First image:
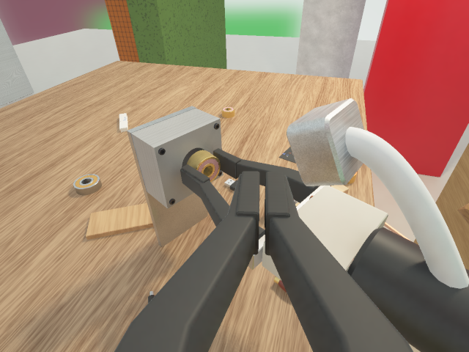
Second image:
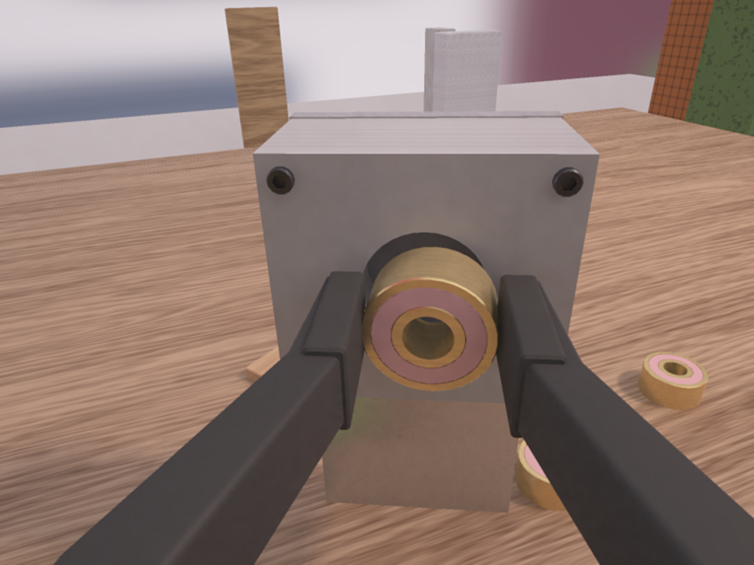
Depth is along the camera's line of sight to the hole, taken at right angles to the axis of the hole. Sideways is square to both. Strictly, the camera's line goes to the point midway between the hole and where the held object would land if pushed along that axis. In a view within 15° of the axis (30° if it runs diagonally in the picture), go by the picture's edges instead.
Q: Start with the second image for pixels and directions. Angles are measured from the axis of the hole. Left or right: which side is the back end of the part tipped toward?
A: Left
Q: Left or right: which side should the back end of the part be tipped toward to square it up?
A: Right
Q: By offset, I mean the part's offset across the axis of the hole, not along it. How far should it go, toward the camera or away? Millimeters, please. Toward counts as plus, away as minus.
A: +2 mm
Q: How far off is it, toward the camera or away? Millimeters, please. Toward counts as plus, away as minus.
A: -2 mm
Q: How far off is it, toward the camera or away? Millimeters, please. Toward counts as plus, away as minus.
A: -2 mm
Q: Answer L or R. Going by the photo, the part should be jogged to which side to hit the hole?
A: L
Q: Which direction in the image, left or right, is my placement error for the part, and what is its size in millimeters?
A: Right, 2 mm
